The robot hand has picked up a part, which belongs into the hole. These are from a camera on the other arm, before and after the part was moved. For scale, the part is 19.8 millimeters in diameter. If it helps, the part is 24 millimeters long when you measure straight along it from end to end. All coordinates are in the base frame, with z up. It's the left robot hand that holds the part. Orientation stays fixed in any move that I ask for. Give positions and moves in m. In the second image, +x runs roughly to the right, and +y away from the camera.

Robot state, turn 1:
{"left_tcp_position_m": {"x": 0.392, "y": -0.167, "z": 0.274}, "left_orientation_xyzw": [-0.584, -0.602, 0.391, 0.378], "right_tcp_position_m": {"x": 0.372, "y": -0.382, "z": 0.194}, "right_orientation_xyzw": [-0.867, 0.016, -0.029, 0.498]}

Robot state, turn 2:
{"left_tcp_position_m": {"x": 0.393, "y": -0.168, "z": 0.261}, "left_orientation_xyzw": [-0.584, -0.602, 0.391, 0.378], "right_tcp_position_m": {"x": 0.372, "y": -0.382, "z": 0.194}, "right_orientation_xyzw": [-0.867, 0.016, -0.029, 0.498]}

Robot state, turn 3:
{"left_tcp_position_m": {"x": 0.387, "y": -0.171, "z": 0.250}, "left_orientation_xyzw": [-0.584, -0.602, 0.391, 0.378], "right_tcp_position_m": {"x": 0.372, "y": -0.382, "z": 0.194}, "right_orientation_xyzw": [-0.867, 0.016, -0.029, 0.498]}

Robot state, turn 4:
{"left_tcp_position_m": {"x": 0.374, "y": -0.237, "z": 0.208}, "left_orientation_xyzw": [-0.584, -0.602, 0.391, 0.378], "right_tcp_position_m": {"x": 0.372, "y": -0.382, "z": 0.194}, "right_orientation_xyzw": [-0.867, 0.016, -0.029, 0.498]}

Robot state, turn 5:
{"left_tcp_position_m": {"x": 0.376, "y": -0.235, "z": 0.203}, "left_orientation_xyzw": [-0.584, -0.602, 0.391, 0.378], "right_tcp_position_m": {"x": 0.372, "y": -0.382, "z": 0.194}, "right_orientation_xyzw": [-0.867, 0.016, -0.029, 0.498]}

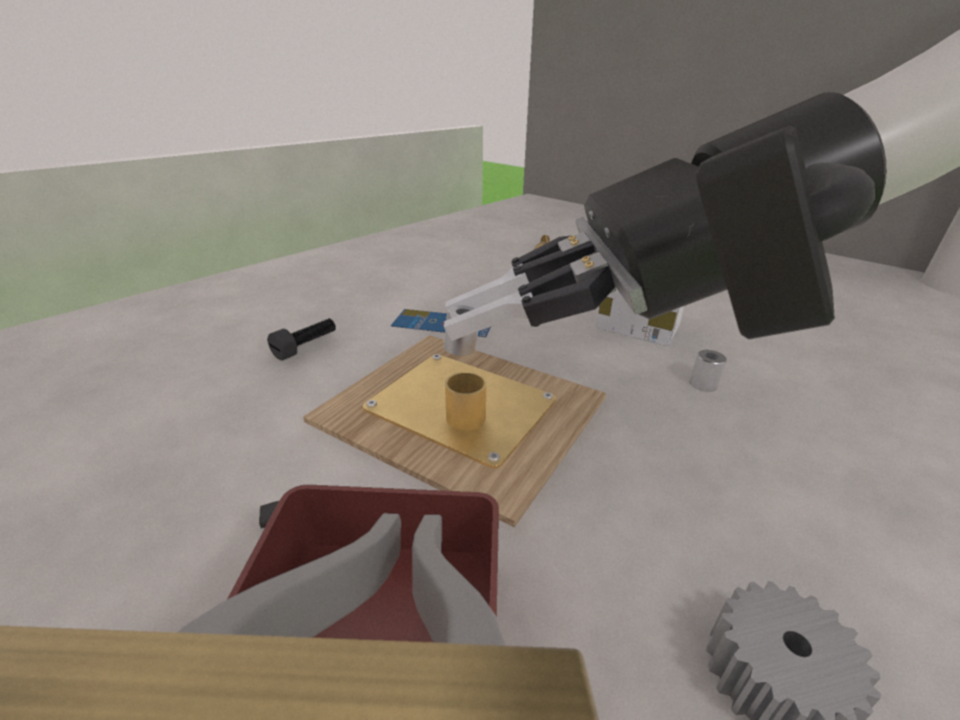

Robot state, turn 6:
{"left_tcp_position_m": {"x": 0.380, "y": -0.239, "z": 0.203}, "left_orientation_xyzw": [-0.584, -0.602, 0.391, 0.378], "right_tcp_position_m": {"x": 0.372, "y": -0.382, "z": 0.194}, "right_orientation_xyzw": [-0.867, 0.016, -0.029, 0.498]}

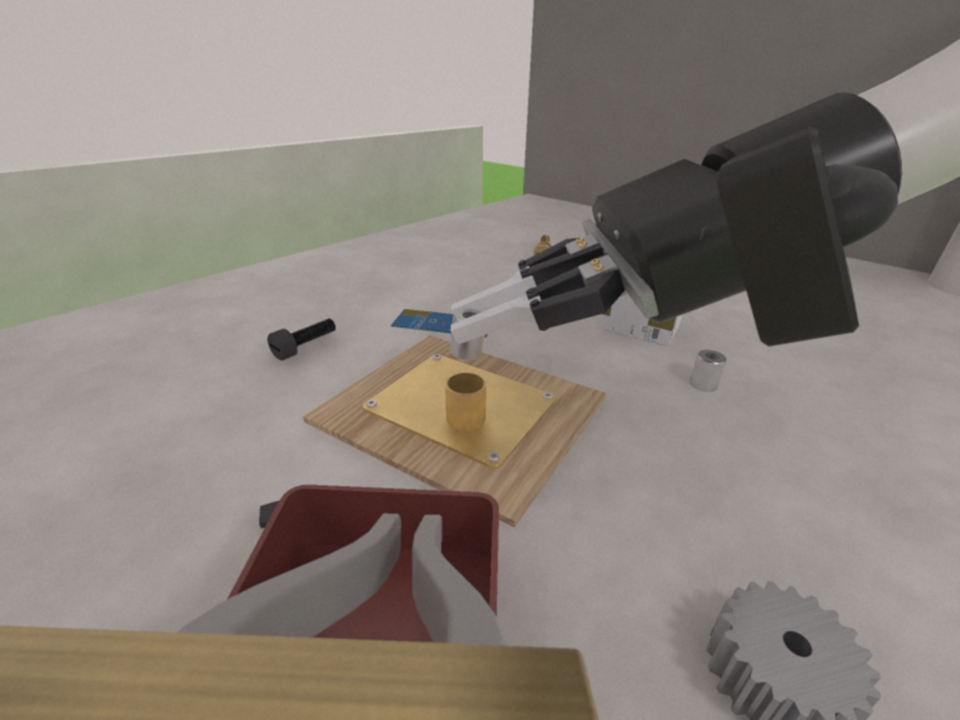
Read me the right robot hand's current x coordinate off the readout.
0.372 m
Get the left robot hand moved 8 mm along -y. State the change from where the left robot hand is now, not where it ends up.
{"x": 0.000, "y": -0.008, "z": 0.000}
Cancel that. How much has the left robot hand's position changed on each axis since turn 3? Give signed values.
{"x": -0.007, "y": -0.068, "z": -0.047}
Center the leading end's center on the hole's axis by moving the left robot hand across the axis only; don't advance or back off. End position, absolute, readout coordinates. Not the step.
{"x": 0.380, "y": -0.252, "z": 0.203}
